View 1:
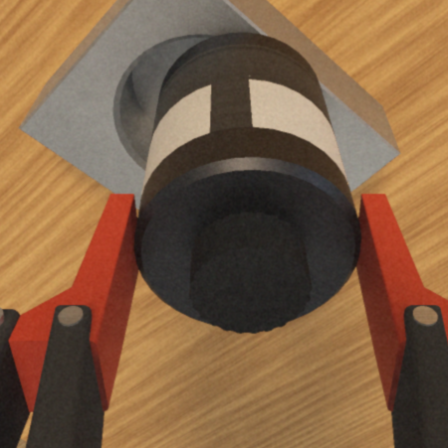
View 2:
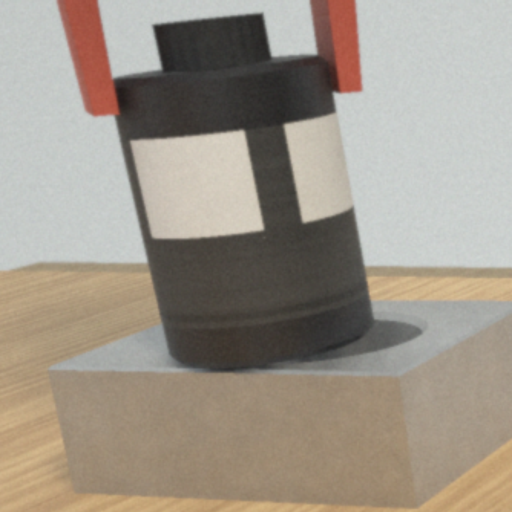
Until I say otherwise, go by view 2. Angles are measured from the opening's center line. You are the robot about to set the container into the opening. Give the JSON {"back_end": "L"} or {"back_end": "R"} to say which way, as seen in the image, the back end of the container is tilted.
{"back_end": "L"}

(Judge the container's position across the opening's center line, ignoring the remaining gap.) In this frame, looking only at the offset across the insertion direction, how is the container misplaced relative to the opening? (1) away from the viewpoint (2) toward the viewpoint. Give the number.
2

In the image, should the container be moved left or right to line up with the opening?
Right

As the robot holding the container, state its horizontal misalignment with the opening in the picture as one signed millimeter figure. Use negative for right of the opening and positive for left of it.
+11.9 mm
